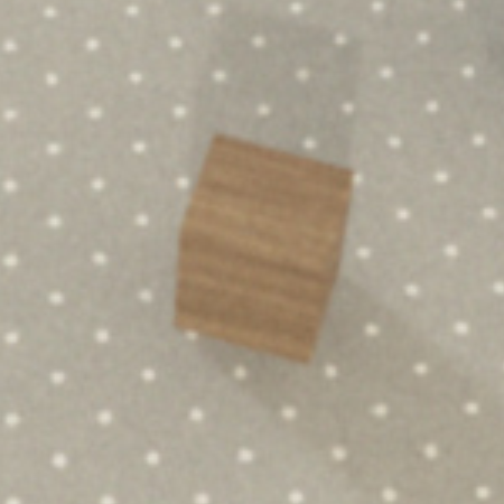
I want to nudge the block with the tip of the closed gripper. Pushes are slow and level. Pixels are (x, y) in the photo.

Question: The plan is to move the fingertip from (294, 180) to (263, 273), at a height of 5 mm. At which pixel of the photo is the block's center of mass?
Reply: (262, 250)

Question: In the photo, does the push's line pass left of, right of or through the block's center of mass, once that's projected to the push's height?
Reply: Through it

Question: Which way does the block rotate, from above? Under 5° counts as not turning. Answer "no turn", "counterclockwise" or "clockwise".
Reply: no turn
